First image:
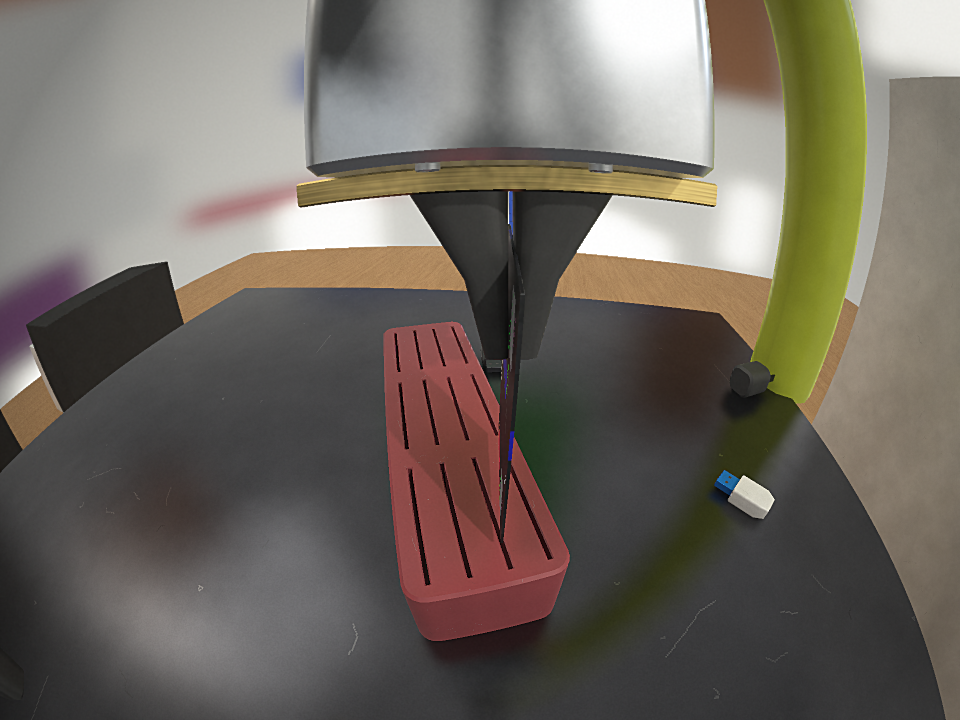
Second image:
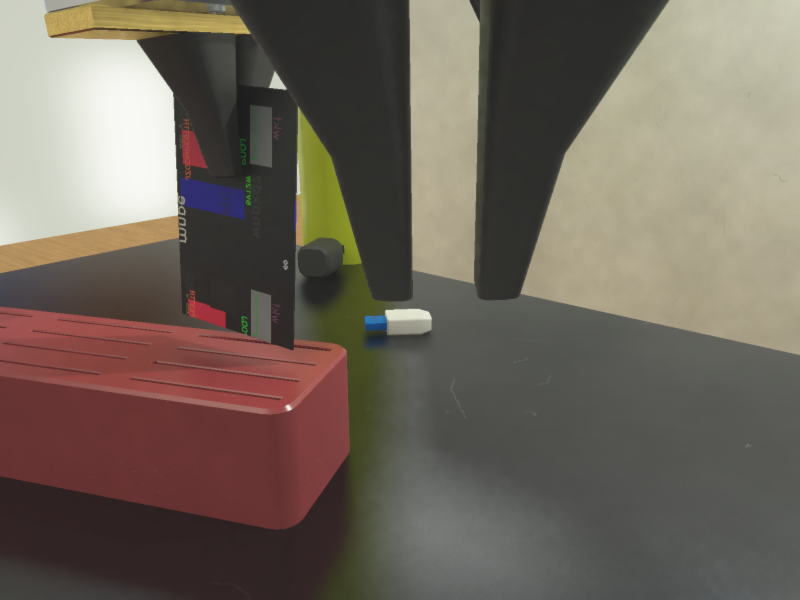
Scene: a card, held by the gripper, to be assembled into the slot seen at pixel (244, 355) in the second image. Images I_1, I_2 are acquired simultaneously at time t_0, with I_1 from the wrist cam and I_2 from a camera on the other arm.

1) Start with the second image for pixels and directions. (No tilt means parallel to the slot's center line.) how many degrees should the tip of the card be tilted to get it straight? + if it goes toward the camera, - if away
+2°

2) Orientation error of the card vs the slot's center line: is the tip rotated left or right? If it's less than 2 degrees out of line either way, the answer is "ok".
left

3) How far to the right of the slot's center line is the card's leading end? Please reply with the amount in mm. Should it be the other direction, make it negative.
-2.5

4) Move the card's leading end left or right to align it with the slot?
right

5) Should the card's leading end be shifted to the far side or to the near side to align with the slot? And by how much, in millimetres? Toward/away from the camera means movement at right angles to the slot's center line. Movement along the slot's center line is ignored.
8.0 mm to the near side

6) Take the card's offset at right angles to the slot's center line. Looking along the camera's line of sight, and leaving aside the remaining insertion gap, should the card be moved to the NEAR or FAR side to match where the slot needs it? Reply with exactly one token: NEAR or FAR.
NEAR

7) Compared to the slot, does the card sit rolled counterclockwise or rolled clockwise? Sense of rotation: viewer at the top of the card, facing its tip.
clockwise

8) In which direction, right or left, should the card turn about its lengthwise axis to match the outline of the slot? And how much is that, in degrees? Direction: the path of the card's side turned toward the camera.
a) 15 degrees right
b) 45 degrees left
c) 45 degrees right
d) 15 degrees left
a
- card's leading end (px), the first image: [500, 480]
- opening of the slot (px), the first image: [490, 507]
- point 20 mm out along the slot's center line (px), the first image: [490, 470]
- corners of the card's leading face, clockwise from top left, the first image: [498, 432], [500, 432], [502, 539], [500, 539]
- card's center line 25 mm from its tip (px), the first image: [503, 433]
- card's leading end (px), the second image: [235, 331]
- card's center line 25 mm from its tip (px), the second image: [234, 265]
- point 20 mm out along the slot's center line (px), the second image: [240, 302]
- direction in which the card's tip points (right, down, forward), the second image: [-0.07, 0.94, 0.33]
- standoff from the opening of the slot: 6.8 mm
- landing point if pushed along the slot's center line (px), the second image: [236, 348]
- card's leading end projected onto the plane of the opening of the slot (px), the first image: [500, 492]
